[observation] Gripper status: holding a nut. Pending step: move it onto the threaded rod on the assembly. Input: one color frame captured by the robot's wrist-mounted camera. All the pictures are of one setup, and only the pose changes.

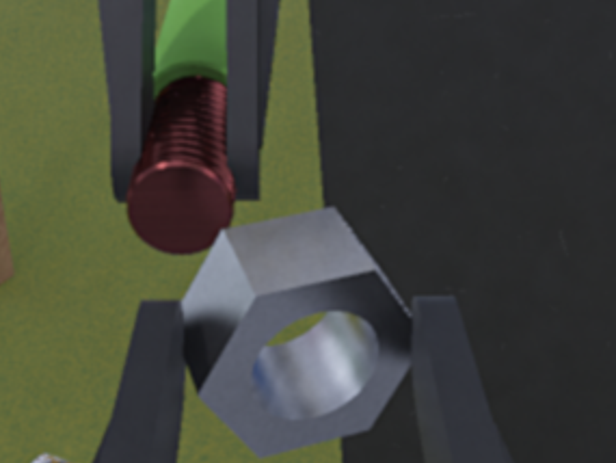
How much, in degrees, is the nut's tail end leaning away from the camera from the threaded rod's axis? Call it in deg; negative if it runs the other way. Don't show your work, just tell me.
4.0
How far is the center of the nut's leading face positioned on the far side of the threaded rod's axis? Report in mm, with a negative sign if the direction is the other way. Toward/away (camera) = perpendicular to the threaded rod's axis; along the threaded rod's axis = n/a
3.3
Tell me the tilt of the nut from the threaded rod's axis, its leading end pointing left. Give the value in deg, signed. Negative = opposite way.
19.6
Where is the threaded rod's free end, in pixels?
[179, 210]
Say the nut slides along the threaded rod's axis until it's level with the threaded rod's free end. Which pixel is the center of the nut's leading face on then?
[279, 240]
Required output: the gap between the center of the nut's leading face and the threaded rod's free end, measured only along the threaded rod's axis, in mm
14.2

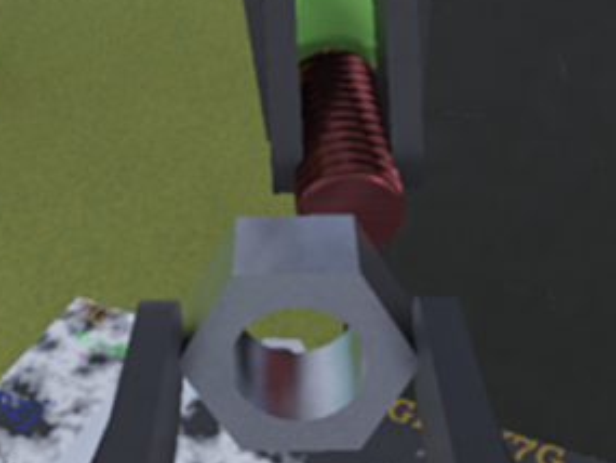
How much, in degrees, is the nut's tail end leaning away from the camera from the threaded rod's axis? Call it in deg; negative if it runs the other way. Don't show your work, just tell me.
-11.3
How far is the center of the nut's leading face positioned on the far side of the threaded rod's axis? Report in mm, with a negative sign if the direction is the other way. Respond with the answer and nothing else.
2.1
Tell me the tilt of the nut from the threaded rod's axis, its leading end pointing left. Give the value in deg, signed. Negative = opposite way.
-1.2
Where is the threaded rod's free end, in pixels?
[351, 217]
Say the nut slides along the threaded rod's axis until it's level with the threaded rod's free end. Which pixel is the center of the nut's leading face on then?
[291, 235]
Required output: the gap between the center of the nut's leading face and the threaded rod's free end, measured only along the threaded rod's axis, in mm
12.7

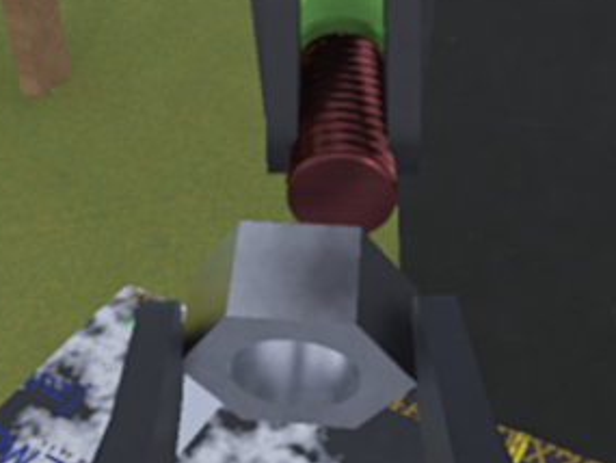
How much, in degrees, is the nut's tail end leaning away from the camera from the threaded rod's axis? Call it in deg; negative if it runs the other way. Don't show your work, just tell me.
13.4
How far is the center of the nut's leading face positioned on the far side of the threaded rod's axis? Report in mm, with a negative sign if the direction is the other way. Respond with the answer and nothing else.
3.5
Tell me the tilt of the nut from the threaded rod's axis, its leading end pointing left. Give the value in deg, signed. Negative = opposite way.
-3.1
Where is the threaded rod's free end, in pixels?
[341, 199]
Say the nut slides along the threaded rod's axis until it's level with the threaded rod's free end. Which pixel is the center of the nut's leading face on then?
[305, 218]
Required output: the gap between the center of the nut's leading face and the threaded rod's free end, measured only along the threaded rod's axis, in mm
12.3
